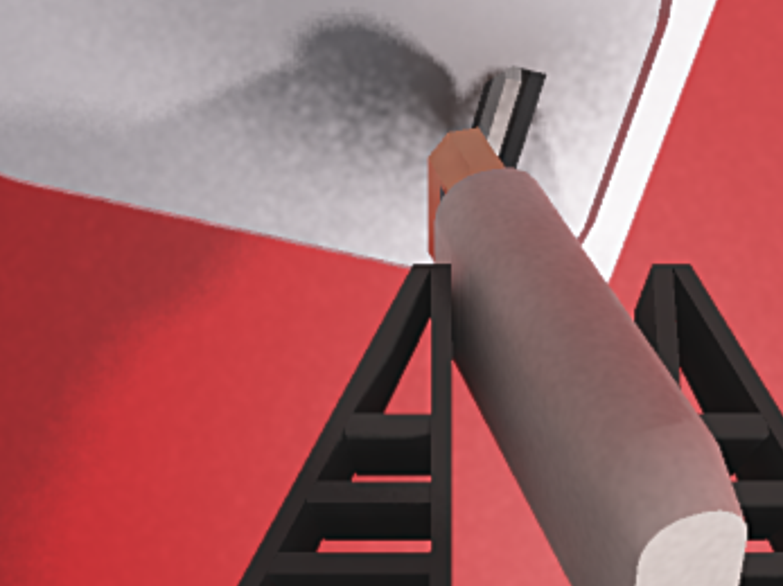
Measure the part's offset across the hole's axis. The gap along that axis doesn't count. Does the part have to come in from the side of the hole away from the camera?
Yes
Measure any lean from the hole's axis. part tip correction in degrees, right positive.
19
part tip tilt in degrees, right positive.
-19
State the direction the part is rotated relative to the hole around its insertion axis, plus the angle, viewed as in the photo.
counterclockwise, 14°
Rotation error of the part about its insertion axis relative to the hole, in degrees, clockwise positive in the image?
-14
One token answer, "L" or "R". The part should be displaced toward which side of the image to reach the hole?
R
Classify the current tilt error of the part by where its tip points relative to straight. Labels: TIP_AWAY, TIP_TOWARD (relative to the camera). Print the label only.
TIP_TOWARD
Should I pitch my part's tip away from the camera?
Yes.
